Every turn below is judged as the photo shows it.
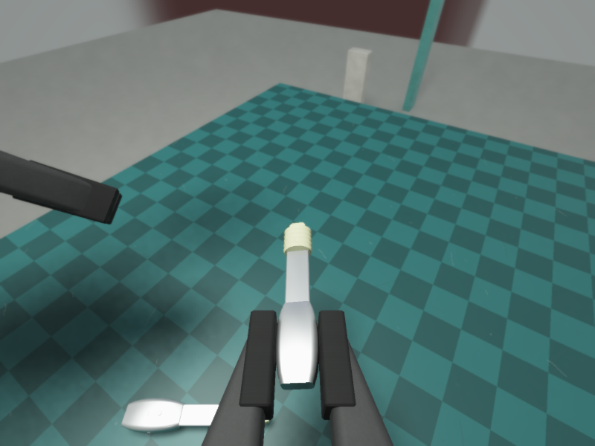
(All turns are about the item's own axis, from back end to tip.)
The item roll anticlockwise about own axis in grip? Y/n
Yes

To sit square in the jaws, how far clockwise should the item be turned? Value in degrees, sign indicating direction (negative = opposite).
8
